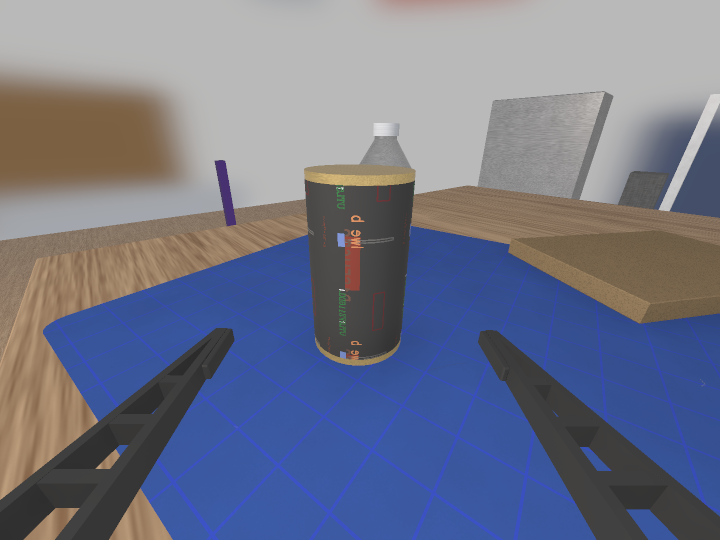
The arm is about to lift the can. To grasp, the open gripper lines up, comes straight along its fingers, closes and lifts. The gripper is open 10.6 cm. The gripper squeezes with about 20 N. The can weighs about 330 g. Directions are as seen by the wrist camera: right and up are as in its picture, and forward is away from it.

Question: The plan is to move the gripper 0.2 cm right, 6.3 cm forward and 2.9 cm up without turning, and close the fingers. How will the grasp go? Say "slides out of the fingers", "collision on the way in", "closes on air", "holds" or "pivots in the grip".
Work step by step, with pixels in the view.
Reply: Open fingertips: (279, 268) and (441, 270)
Their height above the table: 6.1 cm
Way in: clear.
The fingers overlap it by 2.3 cm from their tips.
Width at the pads: 6.1 cm
Once gripped, the pads press on it about 20° from head-on.
Weight: about 330 g
Center of mass: (358, 262)
The pads can hold that.
Answer: holds

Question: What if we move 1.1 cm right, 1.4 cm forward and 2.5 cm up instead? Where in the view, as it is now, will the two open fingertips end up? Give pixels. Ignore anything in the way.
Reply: (269, 275) and (488, 277)

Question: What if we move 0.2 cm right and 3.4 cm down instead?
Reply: (237, 413) and (482, 414)

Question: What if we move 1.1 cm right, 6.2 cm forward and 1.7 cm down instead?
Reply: (292, 339) and (455, 340)

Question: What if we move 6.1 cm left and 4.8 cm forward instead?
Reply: (167, 316) and (343, 317)
